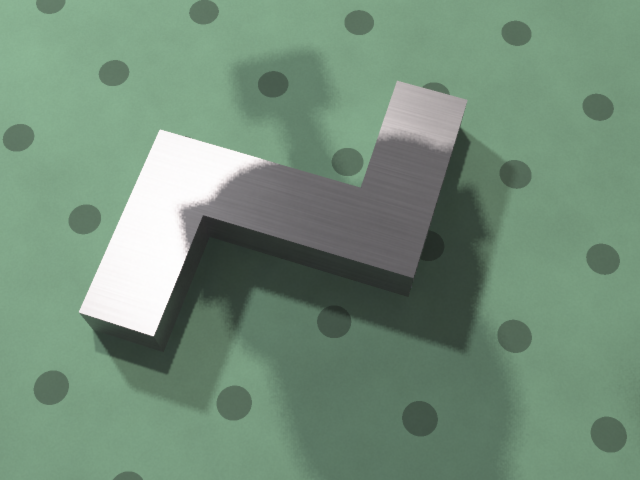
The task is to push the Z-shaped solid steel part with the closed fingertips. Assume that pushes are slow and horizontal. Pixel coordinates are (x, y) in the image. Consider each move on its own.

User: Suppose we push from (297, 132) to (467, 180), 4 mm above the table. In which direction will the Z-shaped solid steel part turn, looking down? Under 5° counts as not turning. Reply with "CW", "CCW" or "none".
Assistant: CW

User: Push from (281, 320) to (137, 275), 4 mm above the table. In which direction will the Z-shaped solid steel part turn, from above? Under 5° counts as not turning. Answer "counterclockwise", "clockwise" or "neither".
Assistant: clockwise

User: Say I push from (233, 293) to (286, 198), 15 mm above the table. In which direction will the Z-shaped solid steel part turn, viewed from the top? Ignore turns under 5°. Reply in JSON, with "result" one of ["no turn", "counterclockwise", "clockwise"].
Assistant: {"result": "no turn"}

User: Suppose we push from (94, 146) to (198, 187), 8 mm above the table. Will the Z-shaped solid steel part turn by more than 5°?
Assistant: No

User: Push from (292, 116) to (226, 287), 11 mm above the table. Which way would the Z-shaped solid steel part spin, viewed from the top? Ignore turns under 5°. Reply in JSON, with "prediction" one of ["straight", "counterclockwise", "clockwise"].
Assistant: {"prediction": "counterclockwise"}

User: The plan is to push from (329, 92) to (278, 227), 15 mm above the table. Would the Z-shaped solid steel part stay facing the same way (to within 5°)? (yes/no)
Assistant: yes

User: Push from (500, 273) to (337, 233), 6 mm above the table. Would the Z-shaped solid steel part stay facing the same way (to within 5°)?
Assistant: Yes.

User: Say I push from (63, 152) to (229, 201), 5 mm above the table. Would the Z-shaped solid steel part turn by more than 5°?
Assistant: No.
